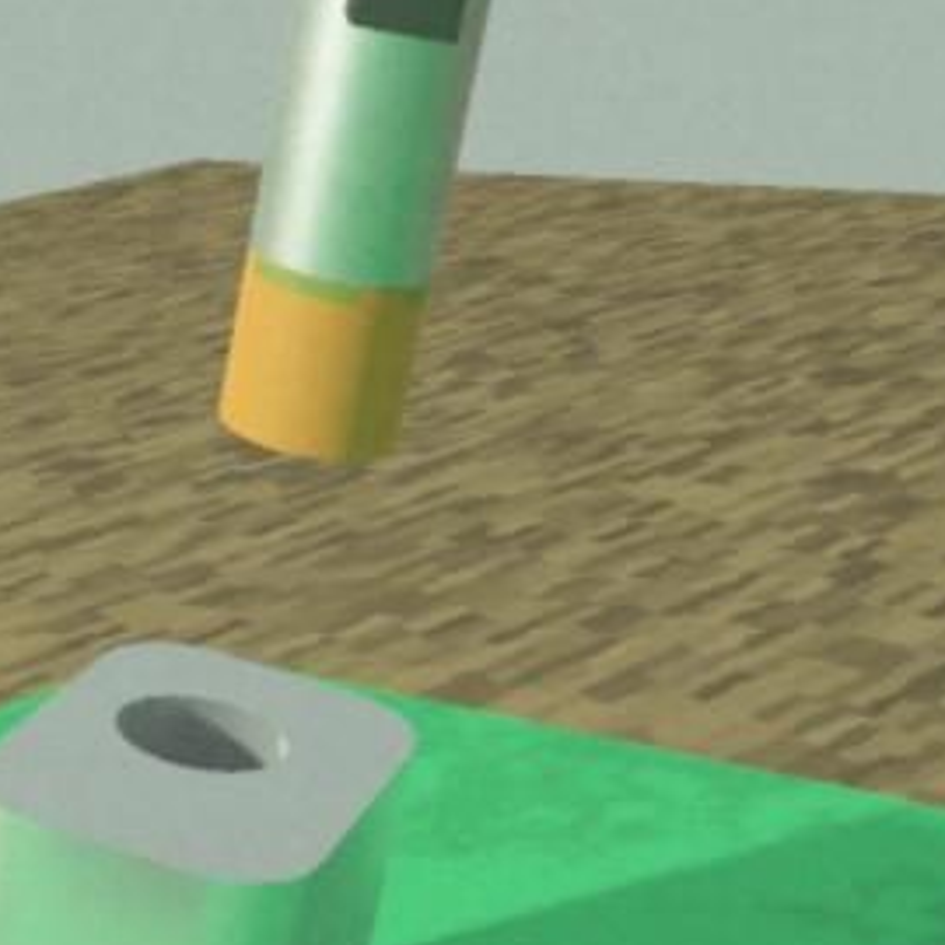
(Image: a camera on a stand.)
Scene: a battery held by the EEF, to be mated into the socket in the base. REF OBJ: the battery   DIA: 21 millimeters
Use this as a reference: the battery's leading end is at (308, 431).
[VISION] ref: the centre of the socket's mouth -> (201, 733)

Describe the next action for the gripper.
Shift the battery 5.9 mm to the left and 14.0 mm further from the camera. Then guide it straight in.
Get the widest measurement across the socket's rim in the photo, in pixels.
174 px
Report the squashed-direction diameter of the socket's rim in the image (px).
71 px
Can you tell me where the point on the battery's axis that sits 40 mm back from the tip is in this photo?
(375, 86)
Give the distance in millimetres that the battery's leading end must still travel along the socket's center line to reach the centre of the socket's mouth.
46.3 mm
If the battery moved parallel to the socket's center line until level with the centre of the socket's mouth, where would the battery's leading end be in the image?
(239, 788)
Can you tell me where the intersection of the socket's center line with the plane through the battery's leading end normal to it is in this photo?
(265, 386)
